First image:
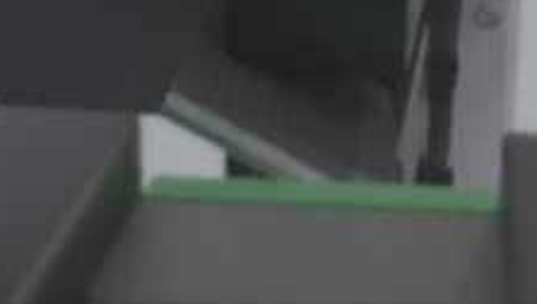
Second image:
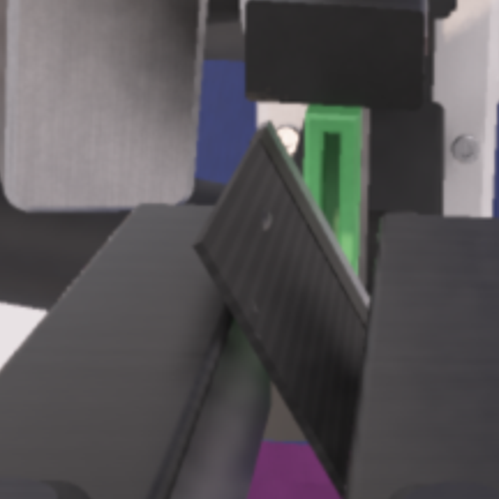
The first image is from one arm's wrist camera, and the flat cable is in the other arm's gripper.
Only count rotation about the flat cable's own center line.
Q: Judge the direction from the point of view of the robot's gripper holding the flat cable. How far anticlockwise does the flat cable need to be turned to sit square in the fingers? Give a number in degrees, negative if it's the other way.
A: -29.0
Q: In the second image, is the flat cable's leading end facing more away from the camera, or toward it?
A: away
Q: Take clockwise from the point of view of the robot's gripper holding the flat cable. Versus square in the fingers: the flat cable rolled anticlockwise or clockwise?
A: anticlockwise
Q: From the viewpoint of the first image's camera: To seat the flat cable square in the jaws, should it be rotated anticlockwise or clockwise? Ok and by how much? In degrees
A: 29.0° anticlockwise
